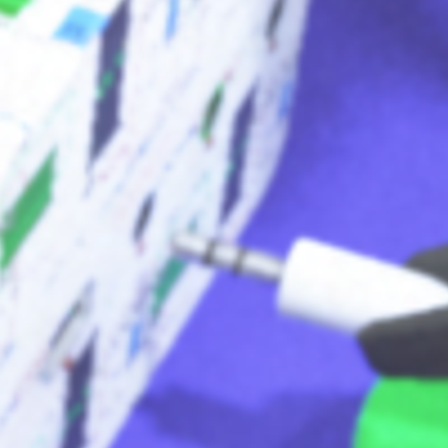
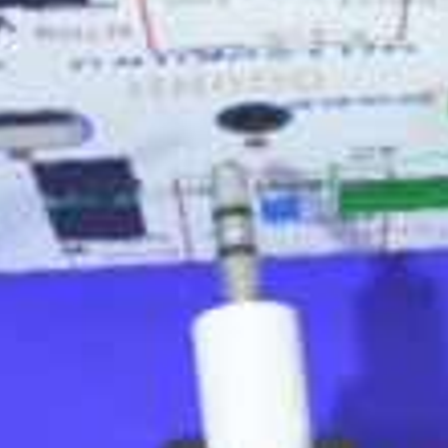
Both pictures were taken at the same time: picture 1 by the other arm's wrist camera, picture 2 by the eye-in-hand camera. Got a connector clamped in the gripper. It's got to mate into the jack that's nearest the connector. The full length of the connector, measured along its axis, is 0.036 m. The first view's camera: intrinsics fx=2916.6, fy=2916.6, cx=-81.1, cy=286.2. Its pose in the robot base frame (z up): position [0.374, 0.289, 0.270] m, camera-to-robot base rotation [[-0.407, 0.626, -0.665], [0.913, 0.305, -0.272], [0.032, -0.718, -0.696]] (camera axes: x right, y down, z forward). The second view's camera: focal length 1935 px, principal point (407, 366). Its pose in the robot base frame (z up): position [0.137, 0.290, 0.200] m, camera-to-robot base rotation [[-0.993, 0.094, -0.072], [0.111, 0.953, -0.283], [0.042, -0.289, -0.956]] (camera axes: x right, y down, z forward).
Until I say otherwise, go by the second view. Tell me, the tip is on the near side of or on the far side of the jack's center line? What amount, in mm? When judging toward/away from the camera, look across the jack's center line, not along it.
Near side, 0.3 mm
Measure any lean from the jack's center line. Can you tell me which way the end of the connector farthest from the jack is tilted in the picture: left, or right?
Right
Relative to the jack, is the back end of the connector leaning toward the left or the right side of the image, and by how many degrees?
Toward the right side, 3 degrees
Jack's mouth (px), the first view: (143, 217)
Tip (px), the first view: (172, 241)
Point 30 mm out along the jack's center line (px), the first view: (391, 303)
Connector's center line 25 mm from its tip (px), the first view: (384, 306)
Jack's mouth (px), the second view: (253, 118)
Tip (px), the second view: (227, 167)
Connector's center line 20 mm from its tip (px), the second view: (253, 388)
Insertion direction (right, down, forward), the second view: [-0.07, -0.96, 0.29]
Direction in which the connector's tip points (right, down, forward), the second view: [-0.13, -0.95, 0.28]
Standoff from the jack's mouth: 4.6 mm
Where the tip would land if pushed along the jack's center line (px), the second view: (224, 118)
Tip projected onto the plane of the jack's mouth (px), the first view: (135, 228)
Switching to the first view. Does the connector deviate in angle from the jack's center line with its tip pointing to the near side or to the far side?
Near side
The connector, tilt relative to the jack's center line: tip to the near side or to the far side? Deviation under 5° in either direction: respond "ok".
ok
